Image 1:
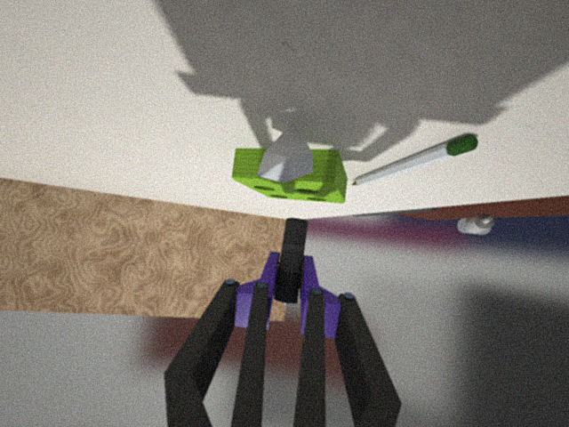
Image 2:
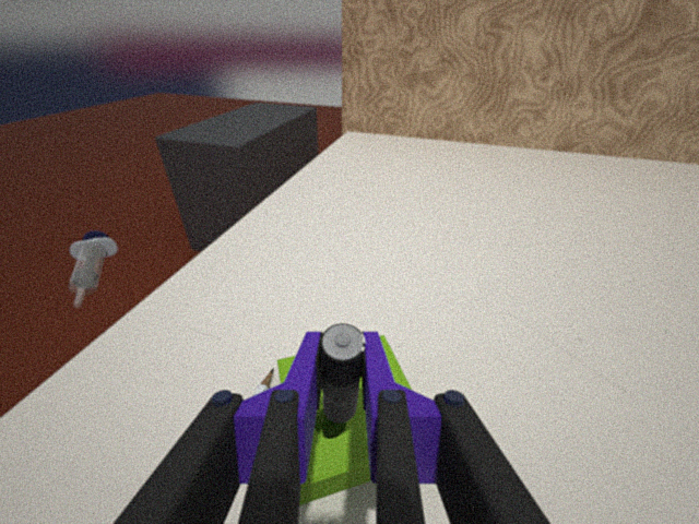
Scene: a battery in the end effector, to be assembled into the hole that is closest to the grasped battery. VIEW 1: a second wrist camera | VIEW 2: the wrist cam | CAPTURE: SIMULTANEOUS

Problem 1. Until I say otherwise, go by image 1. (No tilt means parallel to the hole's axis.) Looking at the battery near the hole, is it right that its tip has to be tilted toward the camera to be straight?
Yes
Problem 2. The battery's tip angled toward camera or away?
away
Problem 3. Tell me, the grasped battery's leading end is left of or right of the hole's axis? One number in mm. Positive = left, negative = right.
+4.5
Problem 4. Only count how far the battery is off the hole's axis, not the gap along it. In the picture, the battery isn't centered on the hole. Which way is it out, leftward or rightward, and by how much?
Leftward, 4.5 mm
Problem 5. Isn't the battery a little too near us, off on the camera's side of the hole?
Yes
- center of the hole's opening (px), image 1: (307, 191)
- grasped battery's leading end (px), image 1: (297, 220)
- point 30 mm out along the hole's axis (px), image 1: (302, 236)
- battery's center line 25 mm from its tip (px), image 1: (291, 259)
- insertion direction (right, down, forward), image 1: [0.12, -0.99, 0.09]
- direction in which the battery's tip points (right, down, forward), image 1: [0.15, -0.96, 0.22]
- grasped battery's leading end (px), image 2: (339, 405)
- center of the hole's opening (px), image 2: (330, 422)
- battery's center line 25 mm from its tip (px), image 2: (341, 378)
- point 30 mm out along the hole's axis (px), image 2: (328, 384)
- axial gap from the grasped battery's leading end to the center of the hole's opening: 19.9 mm
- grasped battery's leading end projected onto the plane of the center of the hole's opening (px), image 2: (340, 429)
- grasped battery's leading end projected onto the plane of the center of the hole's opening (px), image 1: (301, 189)
